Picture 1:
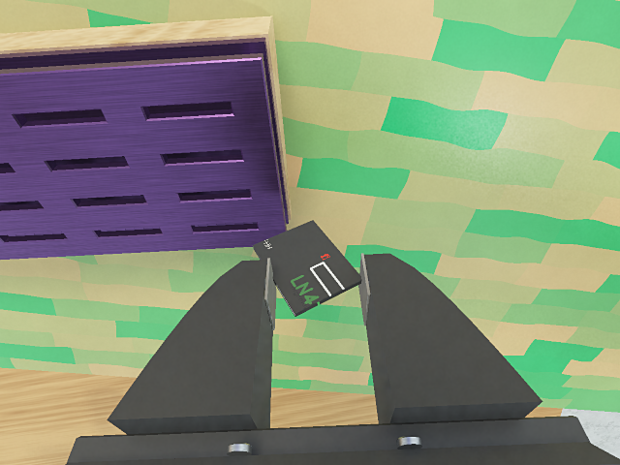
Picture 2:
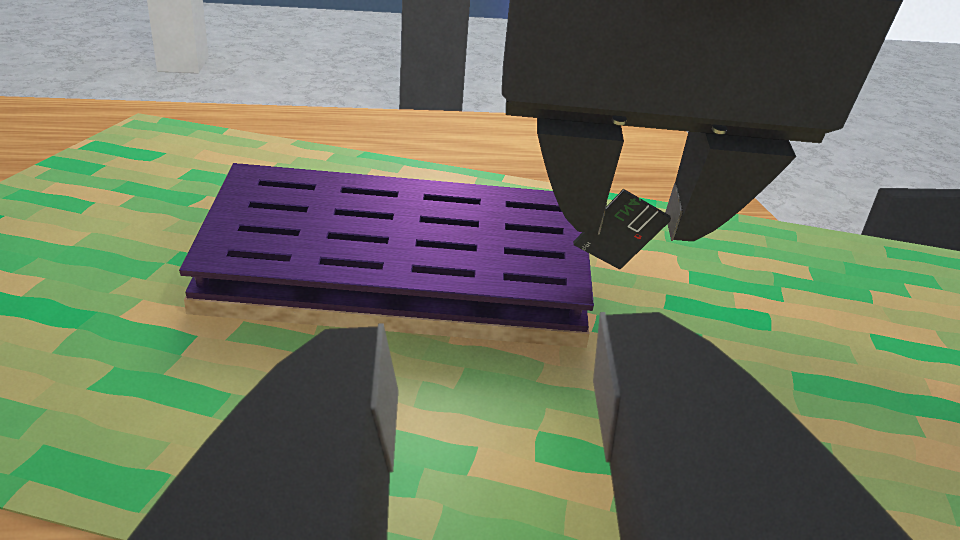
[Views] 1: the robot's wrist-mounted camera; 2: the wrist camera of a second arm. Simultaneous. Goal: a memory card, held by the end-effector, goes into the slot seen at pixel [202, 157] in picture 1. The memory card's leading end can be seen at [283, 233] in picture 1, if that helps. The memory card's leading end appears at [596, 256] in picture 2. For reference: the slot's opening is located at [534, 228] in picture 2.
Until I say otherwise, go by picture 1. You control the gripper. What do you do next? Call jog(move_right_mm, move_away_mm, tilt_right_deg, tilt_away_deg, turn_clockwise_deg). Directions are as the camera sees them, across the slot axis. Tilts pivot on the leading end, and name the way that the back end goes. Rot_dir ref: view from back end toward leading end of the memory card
jog(-30.9, -18.6, -26, 10, 0)
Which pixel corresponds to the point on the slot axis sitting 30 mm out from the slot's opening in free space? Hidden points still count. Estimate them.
[181, 221]
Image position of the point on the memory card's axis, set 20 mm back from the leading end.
[310, 271]
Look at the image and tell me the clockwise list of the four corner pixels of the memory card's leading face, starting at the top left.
[252, 244], [312, 219], [313, 223], [253, 249]
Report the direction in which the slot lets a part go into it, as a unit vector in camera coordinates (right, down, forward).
[-0.02, -0.72, 0.70]
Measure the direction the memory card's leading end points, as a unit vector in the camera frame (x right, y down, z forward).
[-0.48, -0.60, 0.64]
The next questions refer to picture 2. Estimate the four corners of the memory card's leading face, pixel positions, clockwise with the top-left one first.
[572, 241], [619, 266], [619, 270], [573, 245]
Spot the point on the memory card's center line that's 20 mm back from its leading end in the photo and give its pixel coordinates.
[628, 224]
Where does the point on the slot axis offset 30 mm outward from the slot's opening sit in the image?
[543, 173]
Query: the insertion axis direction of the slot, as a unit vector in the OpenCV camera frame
[-0.07, 0.73, 0.68]
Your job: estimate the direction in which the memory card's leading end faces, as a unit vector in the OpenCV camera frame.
[-0.53, 0.62, 0.58]
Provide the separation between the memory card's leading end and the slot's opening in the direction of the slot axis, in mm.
10.5
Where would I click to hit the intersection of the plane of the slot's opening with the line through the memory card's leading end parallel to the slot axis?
[592, 274]
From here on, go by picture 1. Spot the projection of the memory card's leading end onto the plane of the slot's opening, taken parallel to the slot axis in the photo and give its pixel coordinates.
[284, 214]
